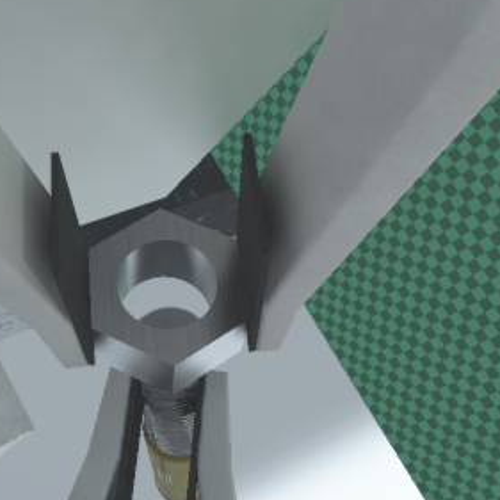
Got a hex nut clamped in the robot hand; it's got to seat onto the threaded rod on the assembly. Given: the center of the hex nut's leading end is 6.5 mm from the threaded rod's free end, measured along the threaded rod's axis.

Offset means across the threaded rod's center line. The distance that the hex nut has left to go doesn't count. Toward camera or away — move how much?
2.6 mm toward the camera.
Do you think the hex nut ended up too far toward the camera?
No
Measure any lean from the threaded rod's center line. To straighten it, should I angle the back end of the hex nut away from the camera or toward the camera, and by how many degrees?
Toward the camera, 2 degrees
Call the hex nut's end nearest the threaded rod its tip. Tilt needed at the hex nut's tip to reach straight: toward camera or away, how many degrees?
Away, 2°
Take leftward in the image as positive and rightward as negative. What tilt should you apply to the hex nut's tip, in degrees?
-4°
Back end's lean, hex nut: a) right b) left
a
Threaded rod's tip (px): [169, 343]
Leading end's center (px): [165, 317]
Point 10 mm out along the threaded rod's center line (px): [167, 323]
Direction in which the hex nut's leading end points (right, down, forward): [0.01, 0.49, 0.87]
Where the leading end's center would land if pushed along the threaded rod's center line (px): [166, 330]
